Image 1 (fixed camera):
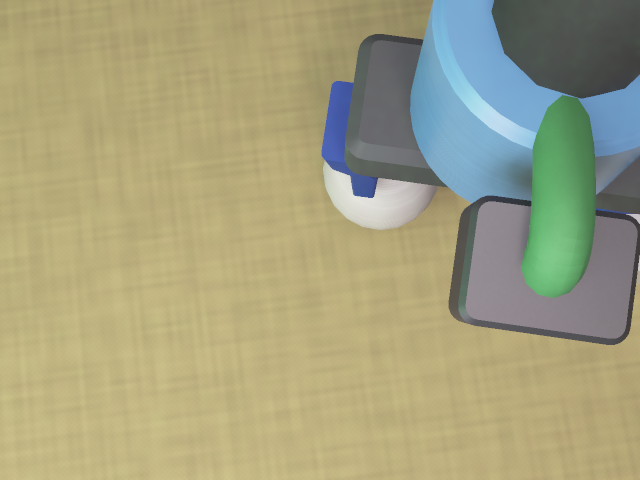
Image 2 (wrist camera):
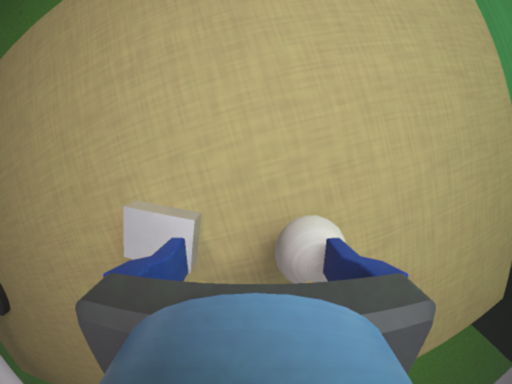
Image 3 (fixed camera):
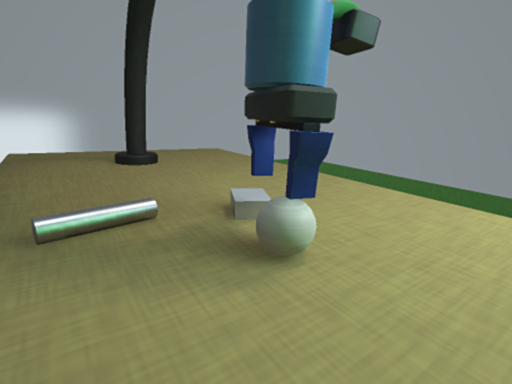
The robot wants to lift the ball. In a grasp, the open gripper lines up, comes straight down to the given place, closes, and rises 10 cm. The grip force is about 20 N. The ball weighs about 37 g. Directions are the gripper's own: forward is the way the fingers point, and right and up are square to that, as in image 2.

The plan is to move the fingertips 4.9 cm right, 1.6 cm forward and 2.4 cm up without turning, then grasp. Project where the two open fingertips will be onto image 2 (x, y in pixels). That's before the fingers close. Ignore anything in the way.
(272, 210) and (389, 208)

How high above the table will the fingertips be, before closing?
3.4 cm

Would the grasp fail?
Yes

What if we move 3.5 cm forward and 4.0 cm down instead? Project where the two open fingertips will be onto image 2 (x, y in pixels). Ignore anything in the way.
(204, 283) and (307, 283)

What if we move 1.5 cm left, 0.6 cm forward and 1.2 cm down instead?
(168, 267) and (295, 270)

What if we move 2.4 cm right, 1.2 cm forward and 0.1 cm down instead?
(229, 249) and (353, 246)

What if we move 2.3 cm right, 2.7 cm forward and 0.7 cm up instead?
(230, 230) and (345, 228)

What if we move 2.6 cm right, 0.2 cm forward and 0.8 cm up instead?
(231, 244) and (365, 240)

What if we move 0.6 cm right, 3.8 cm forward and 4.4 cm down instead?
(212, 286) and (312, 285)

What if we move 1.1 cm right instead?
(205, 257) and (342, 255)
